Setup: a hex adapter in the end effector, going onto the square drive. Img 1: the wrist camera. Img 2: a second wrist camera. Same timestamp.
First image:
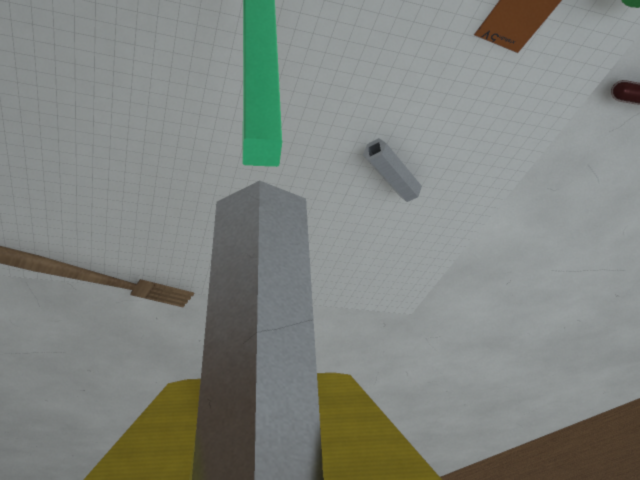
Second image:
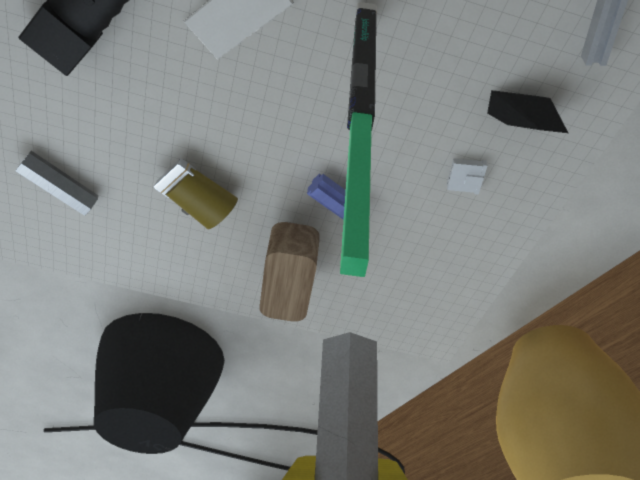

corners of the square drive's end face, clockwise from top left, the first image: (243, 138), (282, 140), (279, 166), (242, 165)
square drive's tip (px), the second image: (354, 266)
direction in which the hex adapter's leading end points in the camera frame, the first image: [-0.06, -0.72, 0.69]
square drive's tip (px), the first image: (262, 152)
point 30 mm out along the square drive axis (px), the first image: (265, 306)
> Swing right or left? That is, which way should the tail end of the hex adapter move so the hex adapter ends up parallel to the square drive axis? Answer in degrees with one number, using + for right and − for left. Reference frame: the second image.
-1
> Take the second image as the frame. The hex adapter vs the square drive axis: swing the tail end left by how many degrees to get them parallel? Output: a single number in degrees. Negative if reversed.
1
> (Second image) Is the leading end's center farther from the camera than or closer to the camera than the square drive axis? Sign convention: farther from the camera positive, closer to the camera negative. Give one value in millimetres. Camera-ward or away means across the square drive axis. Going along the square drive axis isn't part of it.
6.7
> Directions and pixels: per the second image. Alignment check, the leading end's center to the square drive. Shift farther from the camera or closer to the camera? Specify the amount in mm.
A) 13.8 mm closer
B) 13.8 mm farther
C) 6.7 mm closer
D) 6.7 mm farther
C
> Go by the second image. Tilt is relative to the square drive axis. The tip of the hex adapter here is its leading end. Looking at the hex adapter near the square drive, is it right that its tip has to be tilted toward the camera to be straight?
No
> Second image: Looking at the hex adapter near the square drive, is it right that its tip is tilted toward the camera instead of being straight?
Yes
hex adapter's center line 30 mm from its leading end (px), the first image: (260, 413)
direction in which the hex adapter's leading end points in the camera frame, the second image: [0.05, -0.76, 0.65]
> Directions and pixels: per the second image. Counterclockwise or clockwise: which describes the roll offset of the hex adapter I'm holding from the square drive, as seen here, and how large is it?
Counterclockwise, 7°.
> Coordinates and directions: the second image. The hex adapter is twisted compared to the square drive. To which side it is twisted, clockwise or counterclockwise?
Counterclockwise
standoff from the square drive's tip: 19.4 mm
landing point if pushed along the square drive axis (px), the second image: (352, 285)
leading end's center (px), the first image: (263, 217)
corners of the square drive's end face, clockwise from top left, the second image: (343, 256), (369, 259), (364, 277), (339, 274)
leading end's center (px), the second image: (349, 347)
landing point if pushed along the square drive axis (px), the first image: (260, 122)
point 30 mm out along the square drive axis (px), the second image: (349, 369)
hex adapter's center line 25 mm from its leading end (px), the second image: (347, 455)
